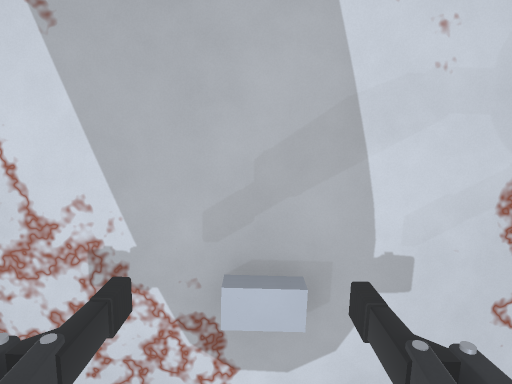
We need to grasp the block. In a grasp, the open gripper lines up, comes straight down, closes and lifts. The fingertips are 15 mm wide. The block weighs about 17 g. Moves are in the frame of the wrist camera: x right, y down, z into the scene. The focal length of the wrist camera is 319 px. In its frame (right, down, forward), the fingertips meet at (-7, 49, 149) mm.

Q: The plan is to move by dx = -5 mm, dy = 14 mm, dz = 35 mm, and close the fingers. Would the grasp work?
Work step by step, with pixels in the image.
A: Open fingertips: (146, 299) and (322, 302)
Their height above the table: 5 mm
Way in: clear.
The fingers overlap it by 12 mm from their tips.
Width at the pads: 45 mm
Once gripped, the pads press on it head-on.
Weight: about 17 g
Center of mass: (263, 302), 1 mm horizontally from the middle of where it's gripped
The pads can hold that.
Answer: Yes.
